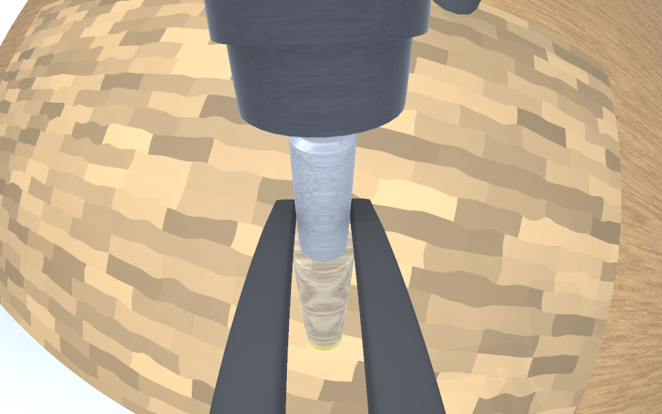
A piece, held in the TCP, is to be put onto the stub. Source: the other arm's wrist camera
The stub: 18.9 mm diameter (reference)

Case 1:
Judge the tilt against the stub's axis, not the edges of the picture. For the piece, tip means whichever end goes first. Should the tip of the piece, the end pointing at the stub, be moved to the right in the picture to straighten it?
No
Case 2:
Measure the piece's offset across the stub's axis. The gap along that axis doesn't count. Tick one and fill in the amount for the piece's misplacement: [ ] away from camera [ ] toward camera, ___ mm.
Toward camera, 23.9 mm
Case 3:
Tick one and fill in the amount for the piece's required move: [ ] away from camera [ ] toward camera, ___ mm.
Away from camera, 23.9 mm
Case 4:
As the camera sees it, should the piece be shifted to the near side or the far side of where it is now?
the far side
